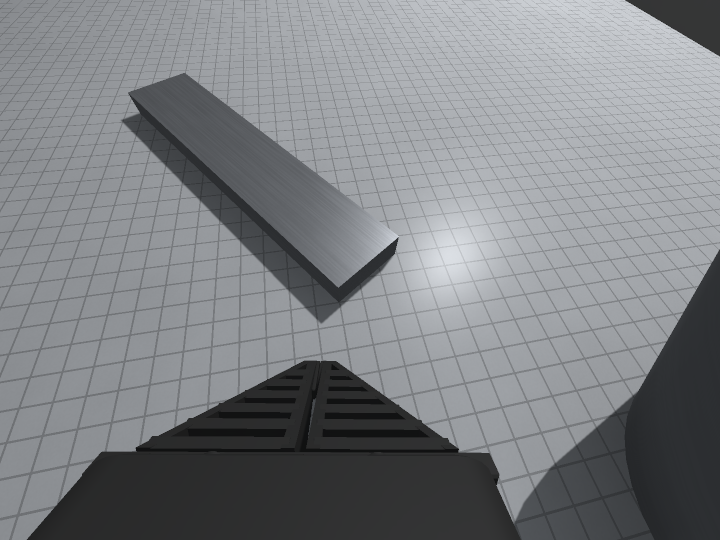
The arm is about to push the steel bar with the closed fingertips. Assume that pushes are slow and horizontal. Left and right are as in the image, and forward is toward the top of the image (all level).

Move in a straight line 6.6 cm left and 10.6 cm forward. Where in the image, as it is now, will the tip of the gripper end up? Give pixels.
(215, 170)

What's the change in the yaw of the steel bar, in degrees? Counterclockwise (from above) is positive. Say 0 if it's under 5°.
0

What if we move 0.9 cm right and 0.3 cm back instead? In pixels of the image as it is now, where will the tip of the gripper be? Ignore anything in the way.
(342, 374)

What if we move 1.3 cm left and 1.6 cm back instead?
(280, 411)
